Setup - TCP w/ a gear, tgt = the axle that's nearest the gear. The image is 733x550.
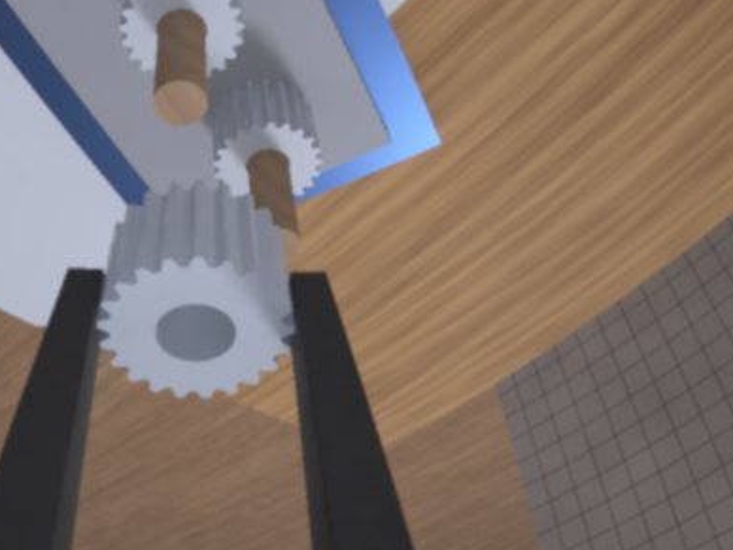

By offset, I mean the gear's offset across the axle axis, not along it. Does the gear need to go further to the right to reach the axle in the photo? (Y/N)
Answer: N
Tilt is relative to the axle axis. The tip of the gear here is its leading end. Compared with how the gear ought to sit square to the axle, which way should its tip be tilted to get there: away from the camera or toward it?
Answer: Toward it
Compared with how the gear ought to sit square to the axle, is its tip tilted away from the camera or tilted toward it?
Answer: Away from the camera
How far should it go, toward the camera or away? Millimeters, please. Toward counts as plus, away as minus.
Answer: +5.8 mm
